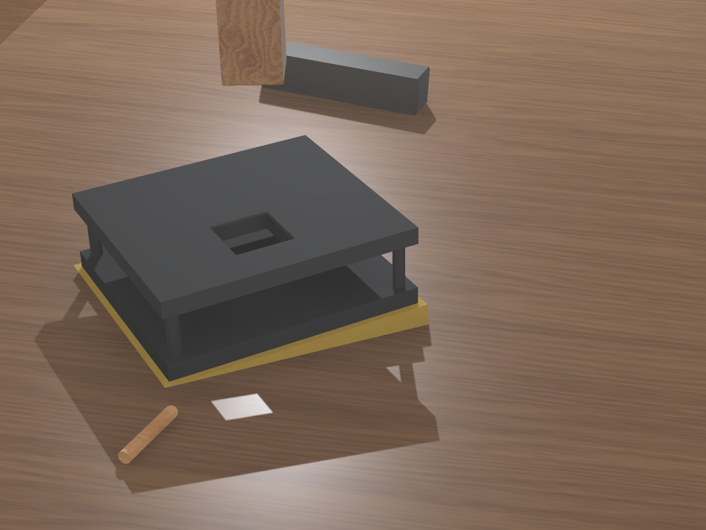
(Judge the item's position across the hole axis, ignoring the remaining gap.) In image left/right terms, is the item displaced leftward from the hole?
No
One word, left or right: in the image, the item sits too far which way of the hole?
right
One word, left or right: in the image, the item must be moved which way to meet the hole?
left
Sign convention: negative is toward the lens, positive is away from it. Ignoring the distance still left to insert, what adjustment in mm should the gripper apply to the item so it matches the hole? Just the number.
-10.6
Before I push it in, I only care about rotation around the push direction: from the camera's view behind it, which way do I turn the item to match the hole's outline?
Counterclockwise
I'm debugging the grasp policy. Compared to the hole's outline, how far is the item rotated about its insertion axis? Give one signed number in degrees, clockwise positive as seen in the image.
29°
